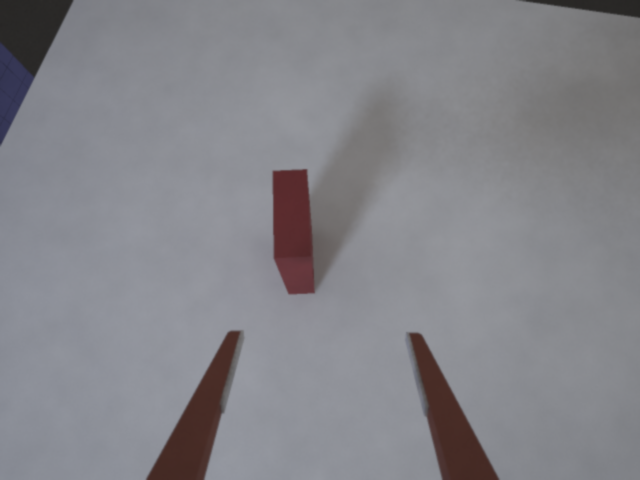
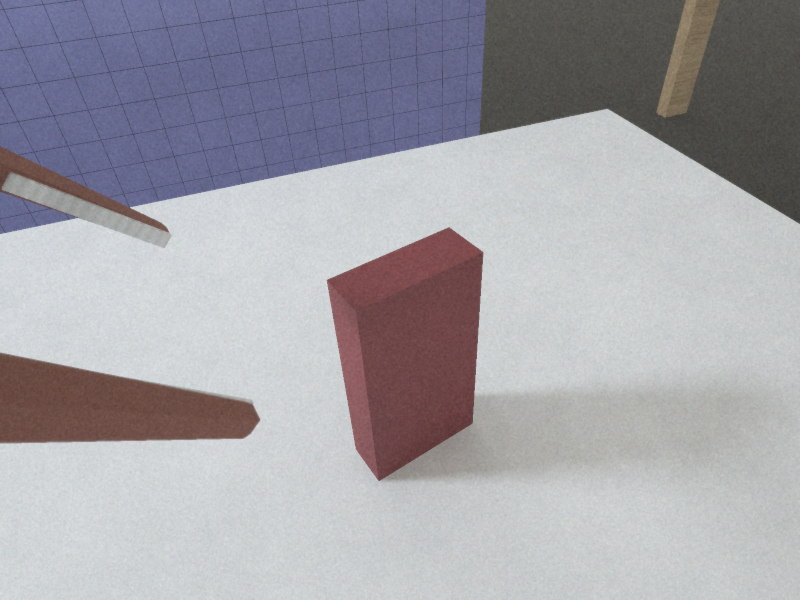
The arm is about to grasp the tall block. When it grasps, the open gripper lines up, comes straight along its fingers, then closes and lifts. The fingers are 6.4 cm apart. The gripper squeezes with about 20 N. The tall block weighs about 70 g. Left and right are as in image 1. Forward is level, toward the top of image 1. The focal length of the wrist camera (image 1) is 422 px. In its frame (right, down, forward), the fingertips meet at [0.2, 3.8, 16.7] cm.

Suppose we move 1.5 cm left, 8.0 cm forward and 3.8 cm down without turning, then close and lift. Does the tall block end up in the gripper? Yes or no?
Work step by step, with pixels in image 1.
Open fingertips: [237, 190] and [355, 191]
Their height above the table: 7.8 cm
Way in: clear.
The fingers overlap it by 1.9 cm from their tips.
Width at the pads: 1.8 cm
Once gripped, the pads press on it head-on.
Weight: about 70 g
Center of mass: [296, 240]
The pads can hold that.
Answer: Yes

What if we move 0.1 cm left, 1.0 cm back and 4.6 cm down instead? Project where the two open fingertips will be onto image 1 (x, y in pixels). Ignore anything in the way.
[257, 364] and [387, 366]

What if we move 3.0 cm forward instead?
[248, 261] and [400, 262]

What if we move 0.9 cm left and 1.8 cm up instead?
[210, 328] and [389, 330]

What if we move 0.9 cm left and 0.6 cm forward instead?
[221, 317] and [380, 319]

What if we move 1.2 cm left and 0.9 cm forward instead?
[215, 310] and [374, 312]

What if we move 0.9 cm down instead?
[247, 336] and [401, 338]

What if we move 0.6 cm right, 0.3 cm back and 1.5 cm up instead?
[252, 338] and [429, 340]

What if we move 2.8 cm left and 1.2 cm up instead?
[162, 330] and [334, 332]
